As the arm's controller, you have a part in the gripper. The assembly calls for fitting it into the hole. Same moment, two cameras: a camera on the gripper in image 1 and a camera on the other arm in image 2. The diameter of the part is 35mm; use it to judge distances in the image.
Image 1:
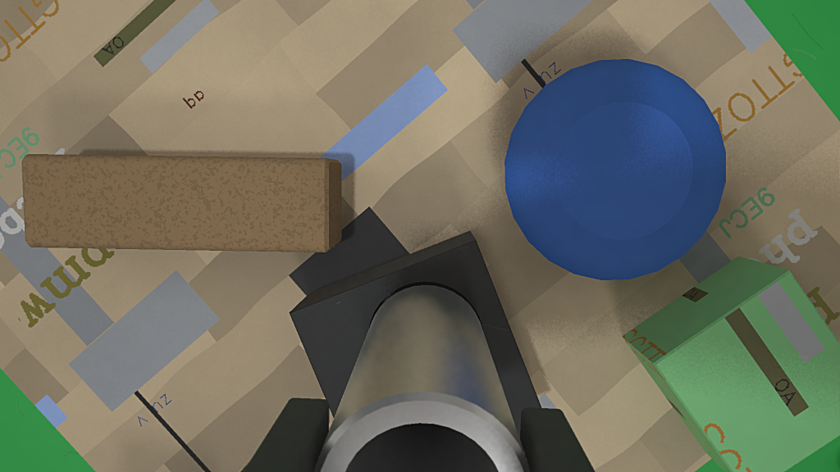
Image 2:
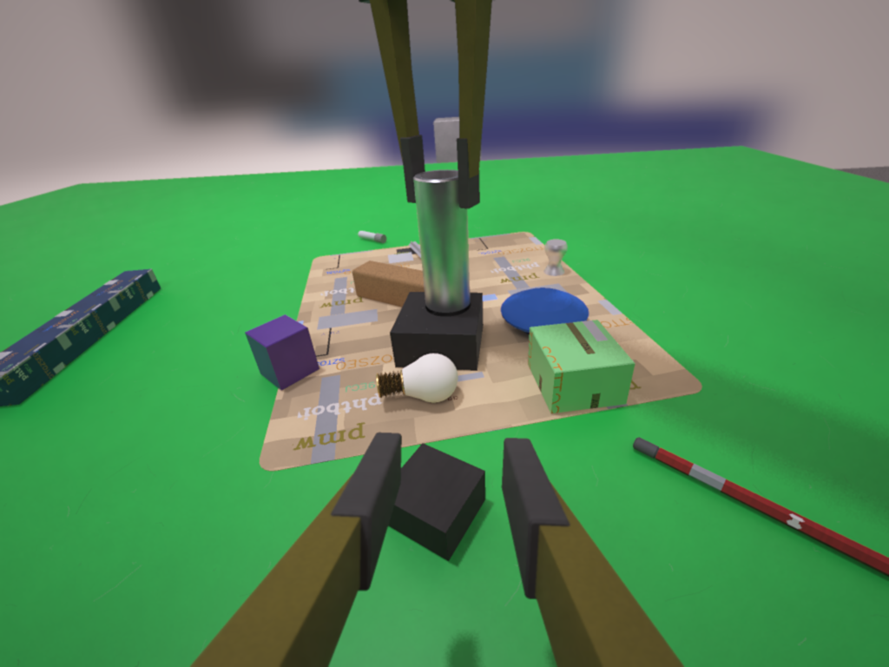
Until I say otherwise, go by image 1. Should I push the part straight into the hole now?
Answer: Yes. It's lined up and straight, so push it straight in.
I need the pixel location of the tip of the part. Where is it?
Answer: (425, 341)
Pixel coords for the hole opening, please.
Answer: (425, 338)
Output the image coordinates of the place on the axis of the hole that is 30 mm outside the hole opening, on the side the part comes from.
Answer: (424, 368)
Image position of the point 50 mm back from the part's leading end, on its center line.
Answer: (424, 400)
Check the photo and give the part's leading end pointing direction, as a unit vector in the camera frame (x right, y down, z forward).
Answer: [0.02, -0.10, 1.00]
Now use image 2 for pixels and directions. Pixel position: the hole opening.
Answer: (448, 305)
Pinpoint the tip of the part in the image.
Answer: (447, 301)
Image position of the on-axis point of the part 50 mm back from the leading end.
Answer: (443, 239)
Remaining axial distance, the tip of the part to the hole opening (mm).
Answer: 3 mm
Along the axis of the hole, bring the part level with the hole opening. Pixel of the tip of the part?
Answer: (448, 305)
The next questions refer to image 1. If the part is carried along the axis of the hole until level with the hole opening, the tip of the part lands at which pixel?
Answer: (425, 339)
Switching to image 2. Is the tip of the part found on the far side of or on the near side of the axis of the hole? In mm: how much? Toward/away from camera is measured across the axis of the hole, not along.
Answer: 0 mm
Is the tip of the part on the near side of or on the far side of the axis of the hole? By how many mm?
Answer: 0 mm
